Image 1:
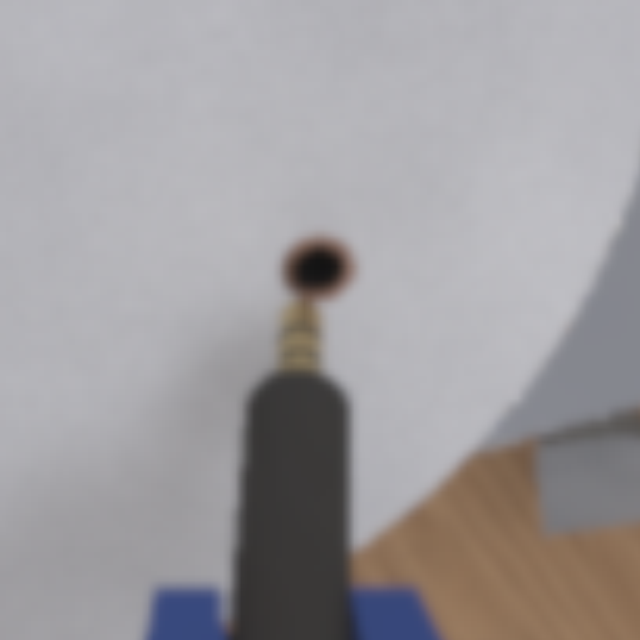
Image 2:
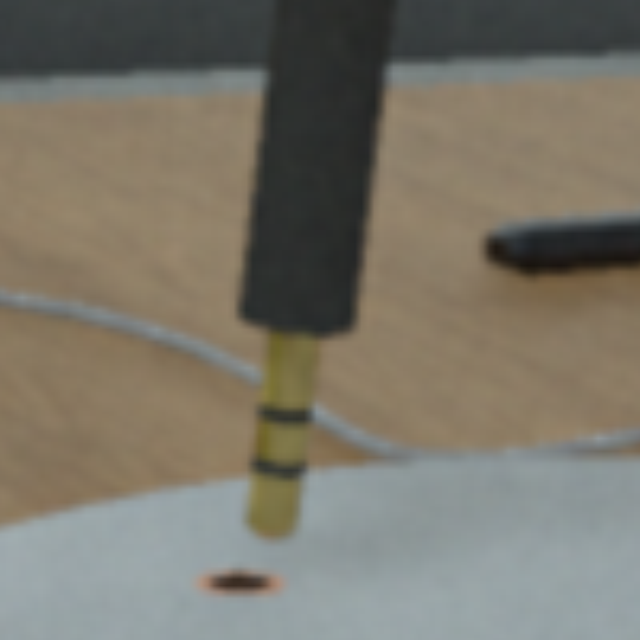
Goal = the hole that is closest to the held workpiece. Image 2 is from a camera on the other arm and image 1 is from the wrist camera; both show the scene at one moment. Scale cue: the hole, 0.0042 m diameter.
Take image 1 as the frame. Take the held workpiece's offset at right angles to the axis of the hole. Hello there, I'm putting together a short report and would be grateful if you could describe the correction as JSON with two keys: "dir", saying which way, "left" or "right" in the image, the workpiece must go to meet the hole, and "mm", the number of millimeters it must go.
{"dir": "right", "mm": 1.9}
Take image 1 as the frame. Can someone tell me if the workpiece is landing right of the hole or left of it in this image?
It's landing left of it.
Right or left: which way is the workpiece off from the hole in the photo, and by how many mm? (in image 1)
Left, 1.9 mm
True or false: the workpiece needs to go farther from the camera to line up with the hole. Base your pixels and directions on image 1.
False
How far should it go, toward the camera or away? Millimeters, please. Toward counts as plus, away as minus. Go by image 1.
+2.4 mm
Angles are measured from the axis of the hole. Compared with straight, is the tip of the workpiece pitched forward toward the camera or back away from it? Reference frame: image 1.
The tip is pitched back away from the camera.
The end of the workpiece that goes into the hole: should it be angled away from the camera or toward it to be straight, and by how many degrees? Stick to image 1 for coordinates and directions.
Toward the camera, 2°
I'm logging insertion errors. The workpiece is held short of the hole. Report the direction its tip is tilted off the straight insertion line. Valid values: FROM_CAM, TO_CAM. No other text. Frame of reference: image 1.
FROM_CAM
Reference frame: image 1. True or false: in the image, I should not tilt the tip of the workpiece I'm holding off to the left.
False
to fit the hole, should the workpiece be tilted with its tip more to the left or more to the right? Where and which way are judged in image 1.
left
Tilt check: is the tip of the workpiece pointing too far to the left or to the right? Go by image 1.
right
